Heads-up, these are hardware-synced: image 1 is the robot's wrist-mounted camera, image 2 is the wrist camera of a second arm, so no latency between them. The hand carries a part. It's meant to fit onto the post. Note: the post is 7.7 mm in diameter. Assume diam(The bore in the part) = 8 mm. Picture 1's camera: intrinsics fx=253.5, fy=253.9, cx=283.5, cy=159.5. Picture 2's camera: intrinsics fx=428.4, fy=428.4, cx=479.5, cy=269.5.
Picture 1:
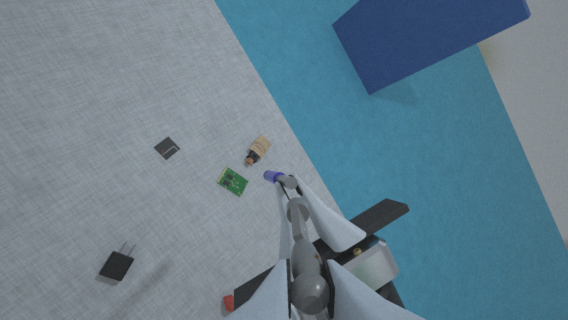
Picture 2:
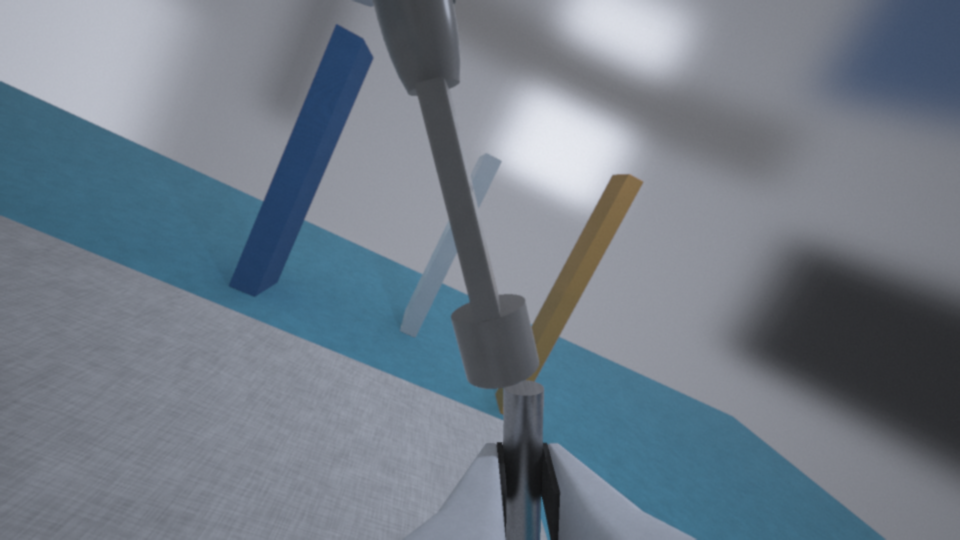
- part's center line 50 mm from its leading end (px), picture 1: (304, 256)
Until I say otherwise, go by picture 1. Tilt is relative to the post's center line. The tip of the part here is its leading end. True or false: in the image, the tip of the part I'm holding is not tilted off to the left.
True
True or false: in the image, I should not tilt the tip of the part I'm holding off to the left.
False
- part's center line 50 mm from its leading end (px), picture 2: (422, 38)
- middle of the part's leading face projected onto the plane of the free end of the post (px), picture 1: (293, 204)
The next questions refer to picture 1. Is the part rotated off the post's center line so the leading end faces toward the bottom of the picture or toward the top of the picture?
up
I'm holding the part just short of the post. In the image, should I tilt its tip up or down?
Down
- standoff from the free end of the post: 7.8 mm
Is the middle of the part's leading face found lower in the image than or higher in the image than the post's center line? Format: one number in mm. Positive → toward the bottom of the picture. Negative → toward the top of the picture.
+13.0
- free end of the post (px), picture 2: (523, 387)
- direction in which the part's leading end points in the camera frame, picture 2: [0.23, 0.95, 0.22]
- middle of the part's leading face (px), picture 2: (503, 370)
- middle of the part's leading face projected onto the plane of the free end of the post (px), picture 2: (502, 416)
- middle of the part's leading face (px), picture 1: (296, 207)
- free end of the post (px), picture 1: (291, 183)
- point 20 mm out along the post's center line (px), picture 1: (299, 185)
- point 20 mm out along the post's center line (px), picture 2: (525, 283)
